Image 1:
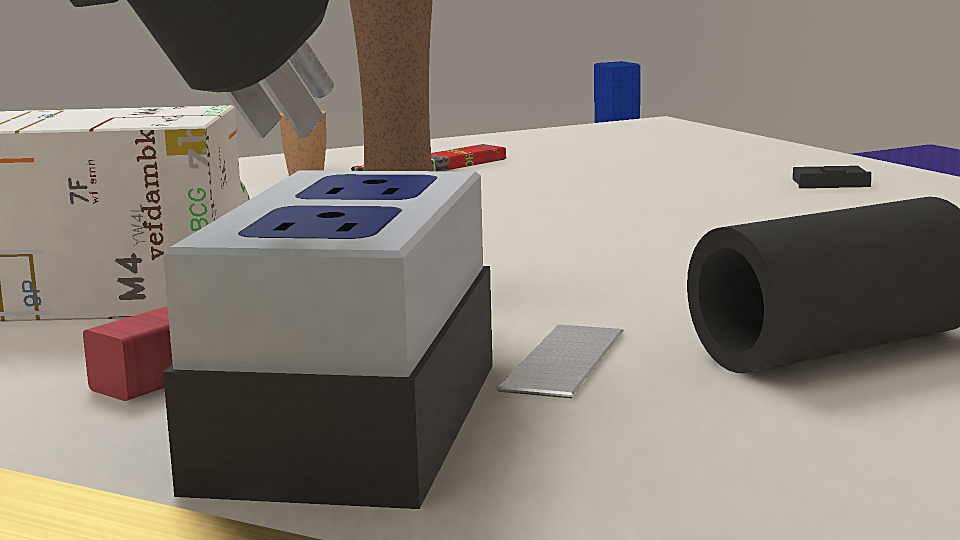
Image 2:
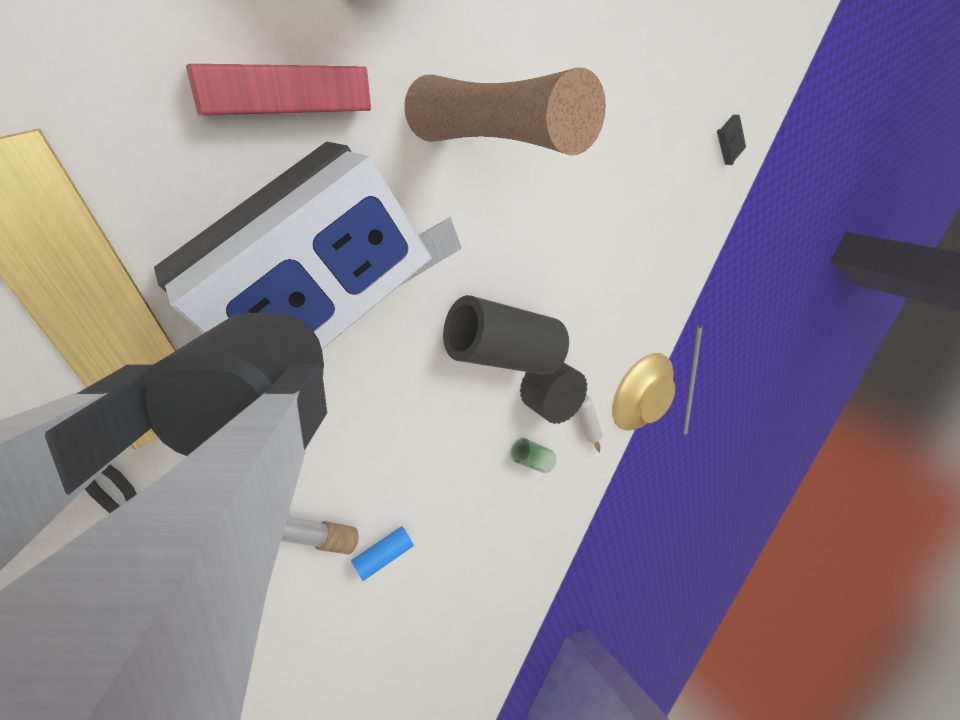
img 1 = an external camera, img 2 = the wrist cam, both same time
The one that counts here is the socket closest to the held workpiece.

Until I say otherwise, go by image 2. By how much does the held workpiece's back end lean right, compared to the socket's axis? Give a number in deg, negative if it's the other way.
-32.8
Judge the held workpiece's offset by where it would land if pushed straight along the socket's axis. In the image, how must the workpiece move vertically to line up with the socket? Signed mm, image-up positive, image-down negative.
+1 mm
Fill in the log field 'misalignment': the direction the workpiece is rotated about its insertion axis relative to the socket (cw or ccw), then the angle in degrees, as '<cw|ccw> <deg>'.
cw 31.4
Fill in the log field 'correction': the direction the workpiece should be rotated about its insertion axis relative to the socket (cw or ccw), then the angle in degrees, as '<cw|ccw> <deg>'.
ccw 31.4
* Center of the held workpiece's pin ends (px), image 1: (307, 111)
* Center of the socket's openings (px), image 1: (322, 221)
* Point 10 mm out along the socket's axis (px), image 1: (319, 171)
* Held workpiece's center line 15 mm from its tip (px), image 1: (265, 49)
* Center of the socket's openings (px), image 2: (283, 310)
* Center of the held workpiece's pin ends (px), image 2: (291, 337)
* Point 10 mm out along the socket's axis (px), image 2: (291, 319)
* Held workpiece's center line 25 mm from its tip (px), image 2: (258, 367)
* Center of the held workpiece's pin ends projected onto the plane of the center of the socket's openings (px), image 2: (274, 314)
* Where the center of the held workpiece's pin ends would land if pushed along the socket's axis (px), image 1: (313, 224)
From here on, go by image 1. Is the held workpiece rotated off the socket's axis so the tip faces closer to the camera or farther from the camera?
Farther
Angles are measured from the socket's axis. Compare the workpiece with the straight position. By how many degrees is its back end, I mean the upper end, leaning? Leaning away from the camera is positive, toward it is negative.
-19.5°
